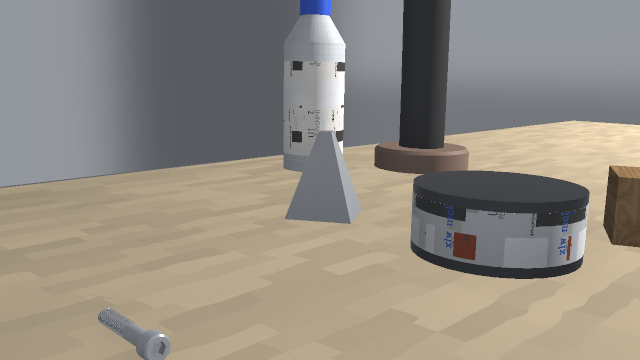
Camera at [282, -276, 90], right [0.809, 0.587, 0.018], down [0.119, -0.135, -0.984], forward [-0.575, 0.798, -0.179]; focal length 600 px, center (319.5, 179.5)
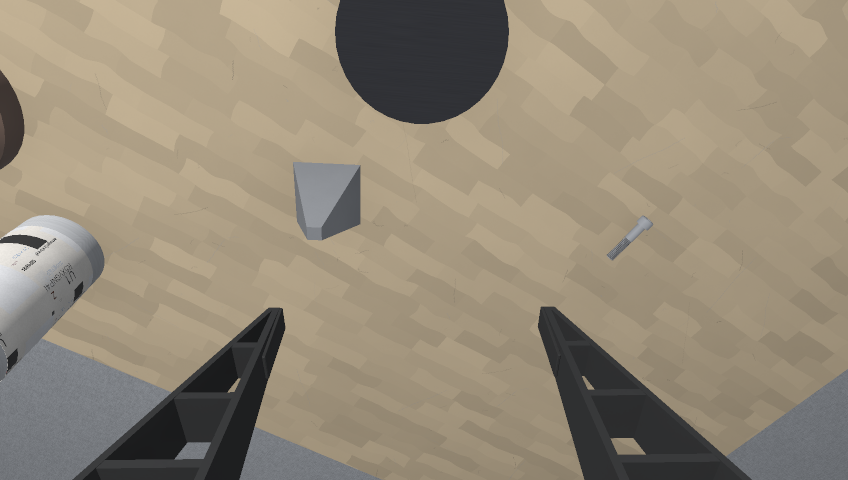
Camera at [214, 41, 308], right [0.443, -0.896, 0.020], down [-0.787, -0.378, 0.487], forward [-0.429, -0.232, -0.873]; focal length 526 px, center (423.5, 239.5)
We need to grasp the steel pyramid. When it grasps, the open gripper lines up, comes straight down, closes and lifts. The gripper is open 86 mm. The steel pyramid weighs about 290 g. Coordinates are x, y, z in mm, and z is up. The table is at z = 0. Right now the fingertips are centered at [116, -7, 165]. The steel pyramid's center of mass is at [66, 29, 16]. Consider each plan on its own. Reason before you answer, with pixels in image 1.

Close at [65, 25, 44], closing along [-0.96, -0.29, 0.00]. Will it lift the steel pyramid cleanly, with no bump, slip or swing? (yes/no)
Open fingertips: [256, 141] and [387, 149]
Their height above the table: 44 mm
Way in: clear.
The fingers overlap it by 9 mm from their tips.
Width at the pads: 13 mm
Once gripped, the pads press on it about 20° from head-on.
Weight: about 290 g
Center of mass: [325, 189], 4 mm horizontally from the middle of where it's gripped
The pads can hold that.
Answer: yes

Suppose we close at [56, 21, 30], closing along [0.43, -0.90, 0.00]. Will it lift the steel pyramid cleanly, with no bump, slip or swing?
Open fingertips: [289, 179] and [317, 158]
Their height above the table: 30 mm
Way in: clear.
The fingers overlap it by 11 mm from their tips.
Width at the pads: 22 mm
Once gripped, the pads press on it about 20° from head-on.
Weight: about 290 g
Center of mass: [325, 189], 10 mm horizontally from the middle of where it's gripped
The pads can hold that.
Answer: Yes.

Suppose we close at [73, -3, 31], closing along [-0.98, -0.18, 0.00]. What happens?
Open fingertips: [239, 167] and [371, 180]
Their height above the table: 31 mm
Way in: clear.
Between the pads: nothing. They close 16 mm to the side of it.
Answer: The fingers miss it, and close on air.

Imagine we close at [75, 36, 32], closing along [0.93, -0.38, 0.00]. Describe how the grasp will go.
Open fingertips: [308, 156] and [385, 175]
Their height above the table: 32 mm
Way in: clear.
The fingers overlap it by 20 mm from their tips.
They meet a corner or a slope.
That's too steep for friction to hold.
Answer: It slips out as the fingers close.
